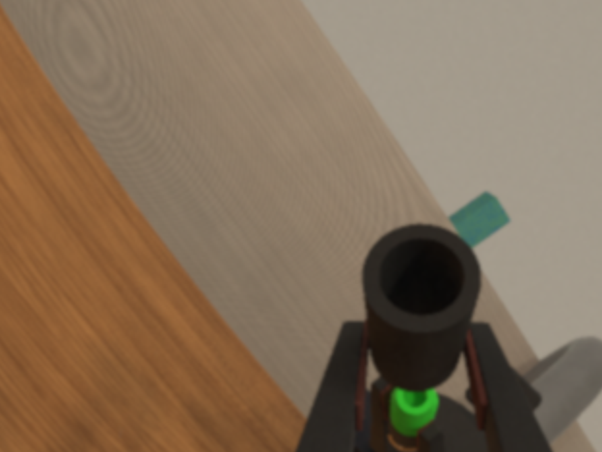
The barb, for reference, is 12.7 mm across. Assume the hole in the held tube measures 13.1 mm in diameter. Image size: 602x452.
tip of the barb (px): [415, 395]
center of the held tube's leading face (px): [415, 349]
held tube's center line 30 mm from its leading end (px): [420, 288]
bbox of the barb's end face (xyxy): [396, 378, 434, 414]
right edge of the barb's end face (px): [434, 395]
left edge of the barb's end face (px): [396, 396]
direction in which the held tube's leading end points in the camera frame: [0.03, 0.51, 0.86]
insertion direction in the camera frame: [0.02, 0.49, 0.87]

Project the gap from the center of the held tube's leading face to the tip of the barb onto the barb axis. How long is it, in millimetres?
Unclear from nearly end-on: about 27 to 45 mm. A look from the side would settle it.
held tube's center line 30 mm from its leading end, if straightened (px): [422, 292]
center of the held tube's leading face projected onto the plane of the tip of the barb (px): [409, 394]
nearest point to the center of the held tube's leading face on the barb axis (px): [422, 351]

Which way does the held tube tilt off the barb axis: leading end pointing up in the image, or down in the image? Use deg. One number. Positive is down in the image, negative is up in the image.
1

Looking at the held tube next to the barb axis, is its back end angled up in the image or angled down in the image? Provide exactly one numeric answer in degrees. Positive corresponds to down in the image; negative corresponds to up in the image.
-1
